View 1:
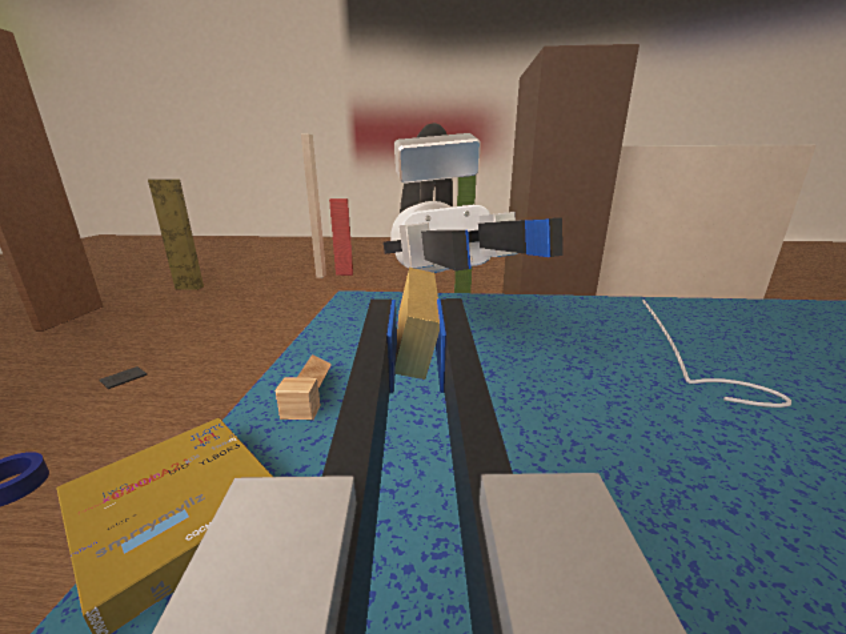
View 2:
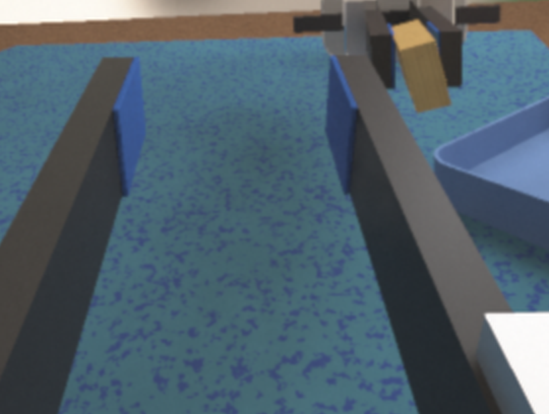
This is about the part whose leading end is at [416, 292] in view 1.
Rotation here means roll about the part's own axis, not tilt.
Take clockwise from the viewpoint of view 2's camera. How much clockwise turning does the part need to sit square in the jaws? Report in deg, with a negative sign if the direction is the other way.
+13
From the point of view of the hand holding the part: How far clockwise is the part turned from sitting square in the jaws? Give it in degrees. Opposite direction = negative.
+13
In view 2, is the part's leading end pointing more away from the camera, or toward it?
toward
